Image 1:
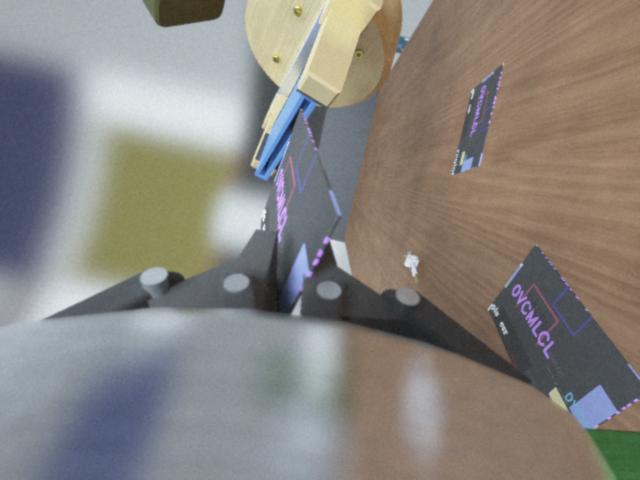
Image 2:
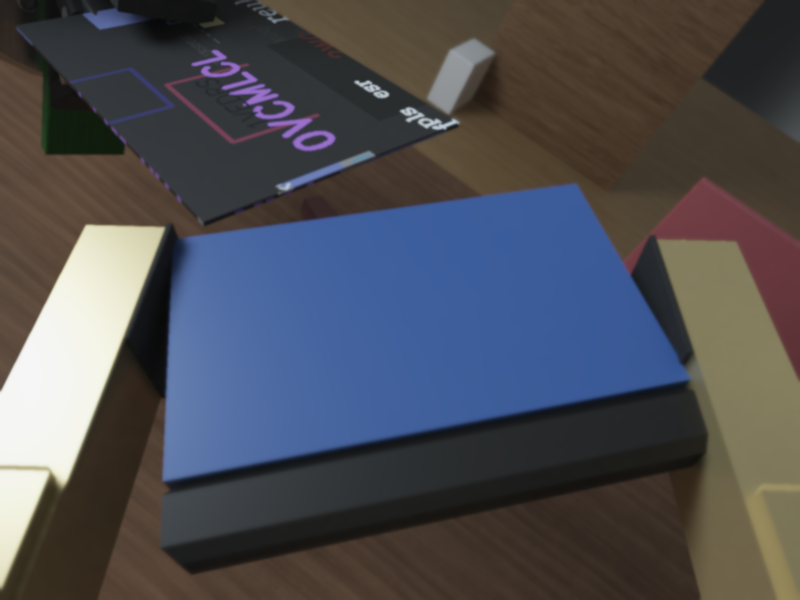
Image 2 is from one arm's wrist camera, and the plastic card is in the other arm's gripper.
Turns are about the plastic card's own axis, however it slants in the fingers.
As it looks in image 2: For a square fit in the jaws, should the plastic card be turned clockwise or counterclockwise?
Clockwise
